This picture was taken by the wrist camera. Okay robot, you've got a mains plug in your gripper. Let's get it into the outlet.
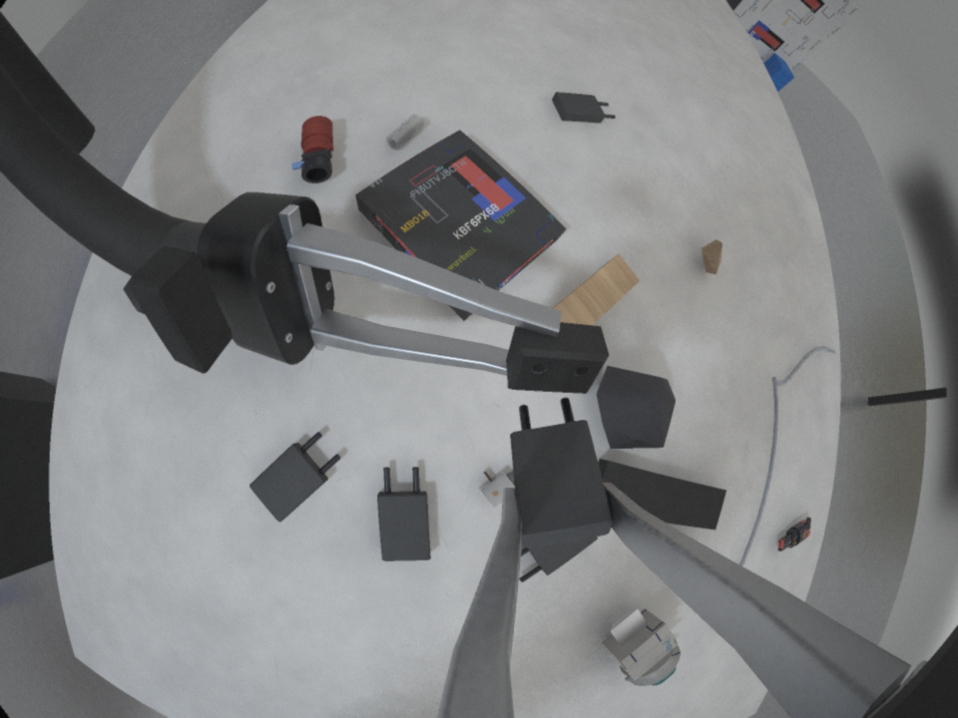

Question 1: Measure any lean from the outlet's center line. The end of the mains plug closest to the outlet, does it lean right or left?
It leans left.
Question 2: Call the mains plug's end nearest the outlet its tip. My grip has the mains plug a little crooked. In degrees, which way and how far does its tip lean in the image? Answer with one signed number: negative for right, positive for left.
3°
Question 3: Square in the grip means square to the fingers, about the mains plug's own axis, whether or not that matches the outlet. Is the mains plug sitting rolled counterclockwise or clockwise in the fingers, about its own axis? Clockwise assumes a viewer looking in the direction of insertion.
counterclockwise
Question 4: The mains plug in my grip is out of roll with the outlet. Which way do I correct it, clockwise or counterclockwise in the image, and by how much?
Clockwise, by 19°.
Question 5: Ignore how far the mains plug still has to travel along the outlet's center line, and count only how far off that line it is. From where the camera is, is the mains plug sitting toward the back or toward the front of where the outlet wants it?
back
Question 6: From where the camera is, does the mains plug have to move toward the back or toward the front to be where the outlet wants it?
front
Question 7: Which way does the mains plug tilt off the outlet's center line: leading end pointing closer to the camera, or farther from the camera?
farther
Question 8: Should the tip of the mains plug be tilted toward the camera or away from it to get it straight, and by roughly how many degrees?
Toward the camera, 9°
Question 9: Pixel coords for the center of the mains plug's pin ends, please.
[544, 403]
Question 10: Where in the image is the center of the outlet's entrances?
[560, 370]
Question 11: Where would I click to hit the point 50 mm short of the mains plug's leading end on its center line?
[561, 503]
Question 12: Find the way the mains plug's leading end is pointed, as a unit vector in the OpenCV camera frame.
[-0.03, -0.66, 0.75]
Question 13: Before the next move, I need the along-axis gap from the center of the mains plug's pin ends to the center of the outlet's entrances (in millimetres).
4 mm
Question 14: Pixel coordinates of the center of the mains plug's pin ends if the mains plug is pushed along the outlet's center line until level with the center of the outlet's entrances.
[543, 396]
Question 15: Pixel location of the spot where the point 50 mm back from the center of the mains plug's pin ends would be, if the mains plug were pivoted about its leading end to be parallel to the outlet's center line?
[555, 510]
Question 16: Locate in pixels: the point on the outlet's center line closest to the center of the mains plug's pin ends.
[562, 377]
